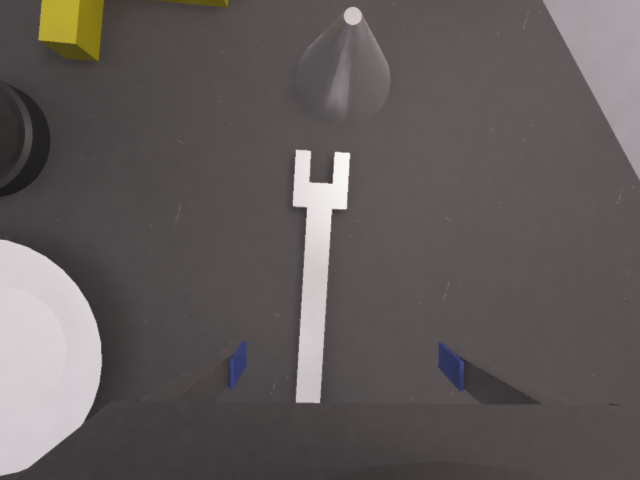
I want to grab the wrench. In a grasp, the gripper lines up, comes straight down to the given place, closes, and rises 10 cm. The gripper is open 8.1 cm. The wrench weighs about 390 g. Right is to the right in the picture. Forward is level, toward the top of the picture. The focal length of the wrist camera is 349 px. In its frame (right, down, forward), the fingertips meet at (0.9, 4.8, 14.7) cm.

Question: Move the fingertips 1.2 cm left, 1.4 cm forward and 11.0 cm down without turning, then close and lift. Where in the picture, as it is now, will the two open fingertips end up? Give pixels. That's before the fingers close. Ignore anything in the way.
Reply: (261, 284) and (371, 285)

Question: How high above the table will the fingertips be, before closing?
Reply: 1.9 cm

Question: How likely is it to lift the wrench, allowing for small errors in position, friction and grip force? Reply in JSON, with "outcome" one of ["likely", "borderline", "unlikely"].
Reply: {"outcome": "unlikely"}
